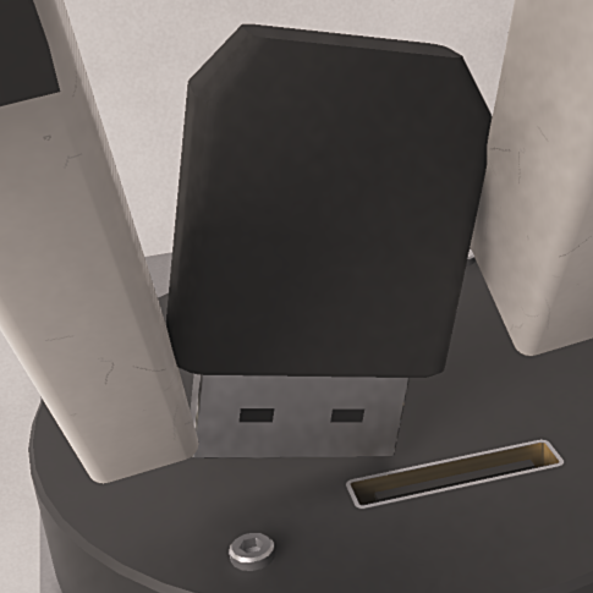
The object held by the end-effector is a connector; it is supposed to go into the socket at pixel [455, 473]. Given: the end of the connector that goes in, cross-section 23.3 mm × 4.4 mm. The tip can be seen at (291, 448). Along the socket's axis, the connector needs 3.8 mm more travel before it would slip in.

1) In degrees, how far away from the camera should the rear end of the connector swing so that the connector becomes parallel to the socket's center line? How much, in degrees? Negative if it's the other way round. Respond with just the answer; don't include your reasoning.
-3
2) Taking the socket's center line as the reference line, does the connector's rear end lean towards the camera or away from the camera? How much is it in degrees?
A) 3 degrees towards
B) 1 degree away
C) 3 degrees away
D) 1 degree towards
C
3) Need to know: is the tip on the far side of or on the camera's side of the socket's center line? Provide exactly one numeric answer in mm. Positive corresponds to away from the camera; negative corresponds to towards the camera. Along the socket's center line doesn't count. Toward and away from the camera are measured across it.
+1.6
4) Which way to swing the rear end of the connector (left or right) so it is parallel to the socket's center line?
left
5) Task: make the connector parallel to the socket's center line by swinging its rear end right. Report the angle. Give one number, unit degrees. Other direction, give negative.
-13
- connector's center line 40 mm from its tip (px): (344, 99)
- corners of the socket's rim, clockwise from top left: (349, 482), (544, 441), (561, 463), (360, 506)
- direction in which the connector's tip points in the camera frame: [-0.14, 0.91, 0.40]
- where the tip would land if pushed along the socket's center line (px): (295, 476)
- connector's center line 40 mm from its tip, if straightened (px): (252, 101)
